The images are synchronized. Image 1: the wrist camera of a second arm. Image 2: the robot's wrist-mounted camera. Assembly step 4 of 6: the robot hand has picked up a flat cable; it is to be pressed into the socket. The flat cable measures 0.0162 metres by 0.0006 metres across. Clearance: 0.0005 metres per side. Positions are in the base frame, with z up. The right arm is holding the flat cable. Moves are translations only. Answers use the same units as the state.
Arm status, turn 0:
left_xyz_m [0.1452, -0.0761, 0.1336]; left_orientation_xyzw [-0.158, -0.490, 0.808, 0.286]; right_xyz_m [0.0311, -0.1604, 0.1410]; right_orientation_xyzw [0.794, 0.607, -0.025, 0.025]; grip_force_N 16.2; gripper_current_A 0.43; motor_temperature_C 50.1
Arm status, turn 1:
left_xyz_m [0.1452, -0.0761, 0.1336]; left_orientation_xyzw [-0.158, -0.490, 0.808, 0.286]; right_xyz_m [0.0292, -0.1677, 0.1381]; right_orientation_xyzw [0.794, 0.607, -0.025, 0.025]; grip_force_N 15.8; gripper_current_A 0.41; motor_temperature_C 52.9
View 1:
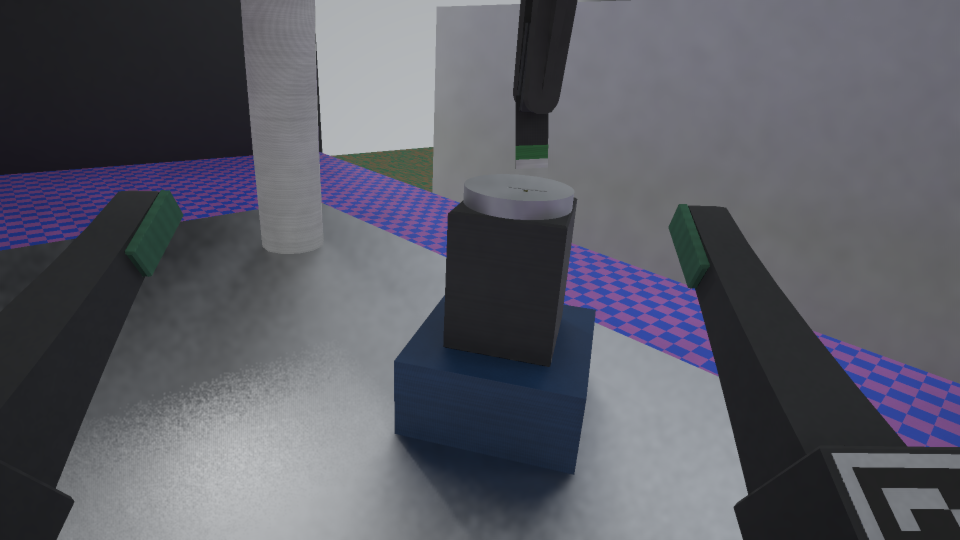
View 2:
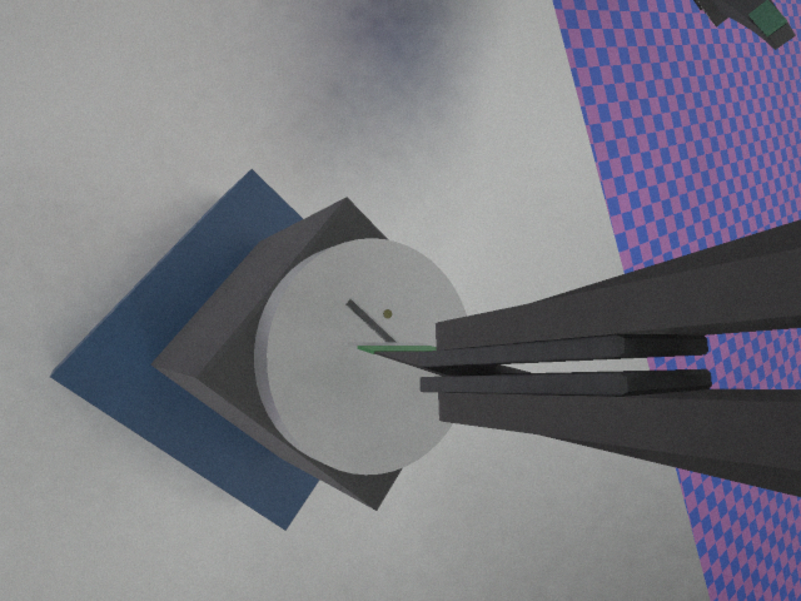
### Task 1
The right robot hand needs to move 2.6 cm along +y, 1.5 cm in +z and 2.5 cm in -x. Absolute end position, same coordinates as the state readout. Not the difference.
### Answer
[0.0042, -0.1417, 0.1531]
